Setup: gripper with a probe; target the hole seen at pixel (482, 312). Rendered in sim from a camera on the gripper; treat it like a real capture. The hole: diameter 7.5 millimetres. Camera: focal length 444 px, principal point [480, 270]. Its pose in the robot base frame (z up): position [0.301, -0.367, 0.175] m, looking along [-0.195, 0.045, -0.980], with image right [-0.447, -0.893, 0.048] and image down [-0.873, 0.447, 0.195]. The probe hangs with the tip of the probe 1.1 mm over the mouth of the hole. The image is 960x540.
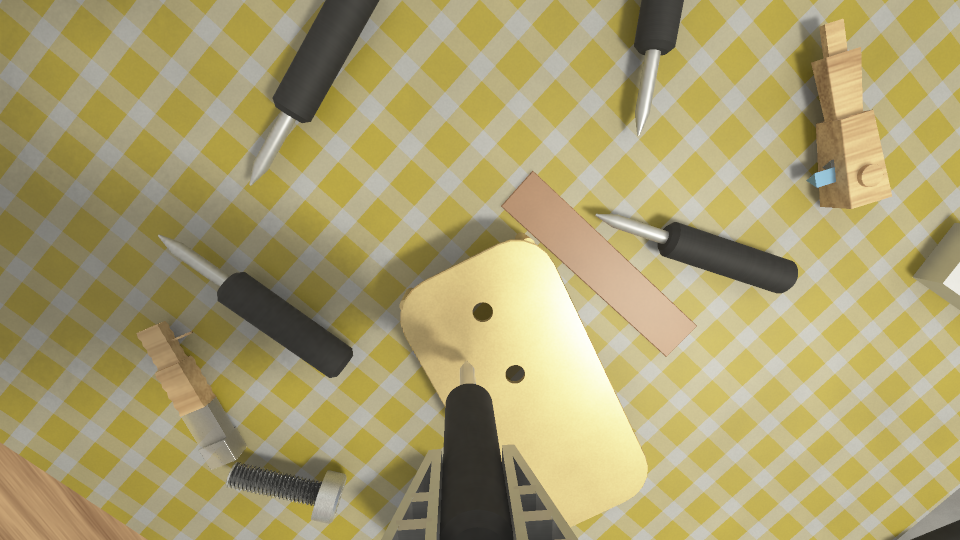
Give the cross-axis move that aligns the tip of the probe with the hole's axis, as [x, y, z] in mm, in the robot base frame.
[13.7, -13.6, 0.0]
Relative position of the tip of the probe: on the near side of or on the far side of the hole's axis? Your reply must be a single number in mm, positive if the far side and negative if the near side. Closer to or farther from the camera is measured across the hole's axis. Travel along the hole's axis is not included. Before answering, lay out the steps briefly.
Tip at [466, 361], hole at [482, 312]
Gap along the axis ≈ 1.1 mm
Pushed straight in, it lands at [466, 360]
Its miss has a component of 46.0 px to the far side
Scale that way ≈ 2.6 px/mm
Offset = 46.0 / 2.6 = 17.7 mm
Answer: 17.7
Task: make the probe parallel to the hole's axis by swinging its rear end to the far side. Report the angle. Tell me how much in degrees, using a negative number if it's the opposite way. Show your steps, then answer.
Tip at [466, 361]
50 mm back along its center line: [471, 442]
If it were straight, that would be at [469, 438]
The difference has a component of 4.5 px to the far side
At about 3.51 px/mm, that's 4.5 / 3.51 = 1.3 mm
Its rear end leans asin(1.3 / 50) = 1° that way, so its tip points to the near side
Answer: -1
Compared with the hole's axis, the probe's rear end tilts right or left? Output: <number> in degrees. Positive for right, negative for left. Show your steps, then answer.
Tip at [466, 361]
50 mm back along its center line: [471, 442]
If it were straight, that would be at [469, 438]
The difference has a component of 0.7 px right
At about 3.89 px/mm, that's 0.7 / 3.89 = 0.2 mm
Its rear end leans asin(0.2 / 50) = 0° that way
Answer: 0
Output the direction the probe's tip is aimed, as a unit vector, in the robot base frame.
[0.03, -0.01, -1.00]
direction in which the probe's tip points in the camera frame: [-0.05, -0.22, 0.97]
